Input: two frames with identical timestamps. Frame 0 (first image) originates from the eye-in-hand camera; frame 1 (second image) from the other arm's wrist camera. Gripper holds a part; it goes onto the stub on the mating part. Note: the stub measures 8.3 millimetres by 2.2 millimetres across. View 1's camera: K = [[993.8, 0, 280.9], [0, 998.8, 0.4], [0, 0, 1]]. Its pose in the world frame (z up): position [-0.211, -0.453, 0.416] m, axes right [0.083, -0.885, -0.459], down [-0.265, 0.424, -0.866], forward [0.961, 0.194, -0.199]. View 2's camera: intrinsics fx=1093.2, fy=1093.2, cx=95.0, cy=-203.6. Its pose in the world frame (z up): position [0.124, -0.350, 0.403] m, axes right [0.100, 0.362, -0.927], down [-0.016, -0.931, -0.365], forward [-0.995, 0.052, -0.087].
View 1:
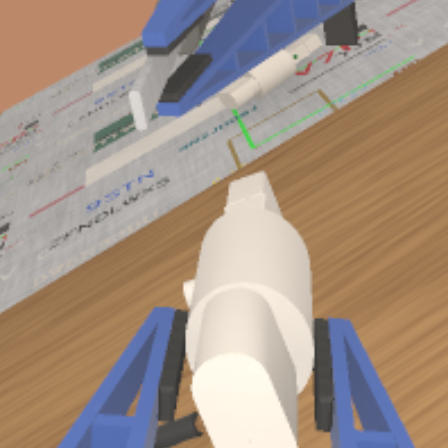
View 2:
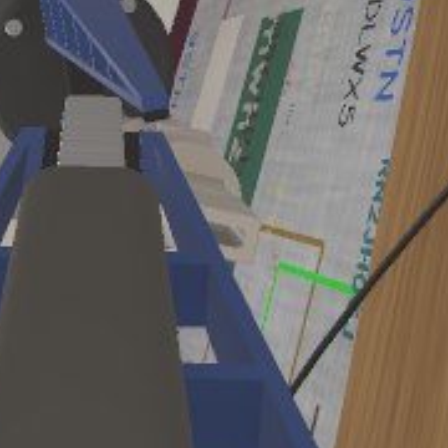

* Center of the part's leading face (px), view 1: [259, 207]
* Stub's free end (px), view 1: [137, 110]
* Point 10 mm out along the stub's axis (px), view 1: [125, 136]
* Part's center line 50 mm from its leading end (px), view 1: [249, 358]
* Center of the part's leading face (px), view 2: [217, 233]
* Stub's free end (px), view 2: [93, 103]
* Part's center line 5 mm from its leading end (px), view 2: [209, 224]
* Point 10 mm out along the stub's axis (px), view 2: [93, 86]
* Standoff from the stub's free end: 5.4 mm
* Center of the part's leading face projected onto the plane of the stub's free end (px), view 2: [221, 248]
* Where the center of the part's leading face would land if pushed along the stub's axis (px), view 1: [261, 191]
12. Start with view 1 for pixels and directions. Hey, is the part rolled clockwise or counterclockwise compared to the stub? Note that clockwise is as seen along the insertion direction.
Counterclockwise
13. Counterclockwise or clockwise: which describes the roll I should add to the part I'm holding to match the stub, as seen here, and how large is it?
Clockwise, 12°.
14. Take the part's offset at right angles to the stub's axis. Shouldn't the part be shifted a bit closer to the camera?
Yes
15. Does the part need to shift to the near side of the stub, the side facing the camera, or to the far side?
near
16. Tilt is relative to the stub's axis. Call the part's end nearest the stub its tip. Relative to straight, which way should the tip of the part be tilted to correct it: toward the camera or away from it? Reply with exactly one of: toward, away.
toward
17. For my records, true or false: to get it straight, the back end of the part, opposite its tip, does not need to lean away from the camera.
False
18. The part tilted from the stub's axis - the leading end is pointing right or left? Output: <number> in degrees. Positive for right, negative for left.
-2
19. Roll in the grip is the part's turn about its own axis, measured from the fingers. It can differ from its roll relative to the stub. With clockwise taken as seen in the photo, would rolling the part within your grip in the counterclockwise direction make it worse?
Yes
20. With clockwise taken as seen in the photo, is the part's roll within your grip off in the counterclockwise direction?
Yes
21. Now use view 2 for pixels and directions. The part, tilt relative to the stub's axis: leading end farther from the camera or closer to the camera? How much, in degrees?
Closer, 4 degrees
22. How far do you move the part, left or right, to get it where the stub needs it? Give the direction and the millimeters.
15.7 mm left
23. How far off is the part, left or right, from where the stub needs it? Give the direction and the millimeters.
15.7 mm right
